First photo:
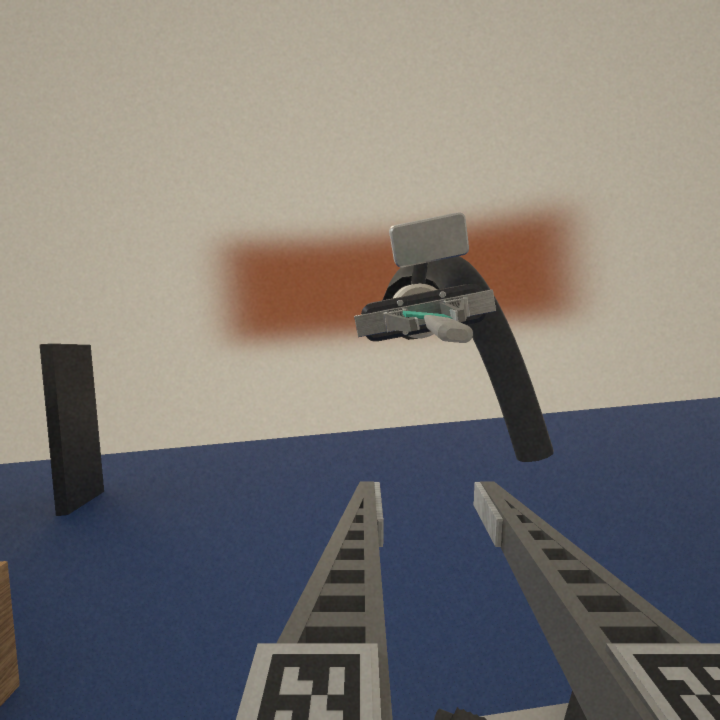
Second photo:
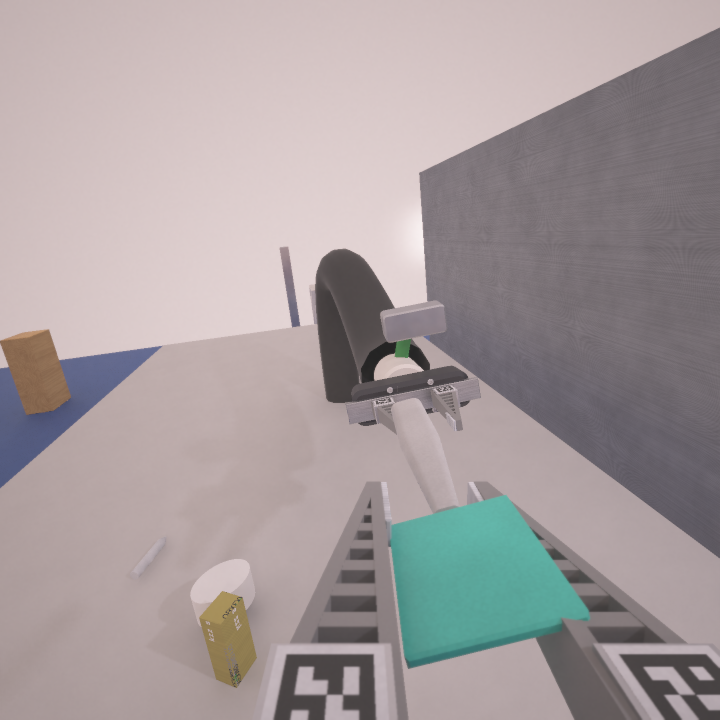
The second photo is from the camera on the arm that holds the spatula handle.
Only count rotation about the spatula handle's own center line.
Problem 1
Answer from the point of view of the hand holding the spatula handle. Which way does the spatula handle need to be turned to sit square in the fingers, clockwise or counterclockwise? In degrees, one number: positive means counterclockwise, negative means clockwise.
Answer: -16
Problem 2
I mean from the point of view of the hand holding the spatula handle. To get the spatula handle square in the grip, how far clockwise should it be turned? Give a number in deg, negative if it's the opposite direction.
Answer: 16
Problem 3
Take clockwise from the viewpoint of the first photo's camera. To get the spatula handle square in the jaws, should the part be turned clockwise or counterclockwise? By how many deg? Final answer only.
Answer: Counterclockwise, 16 degrees
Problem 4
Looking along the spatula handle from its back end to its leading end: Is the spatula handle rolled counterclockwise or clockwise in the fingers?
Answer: Counterclockwise
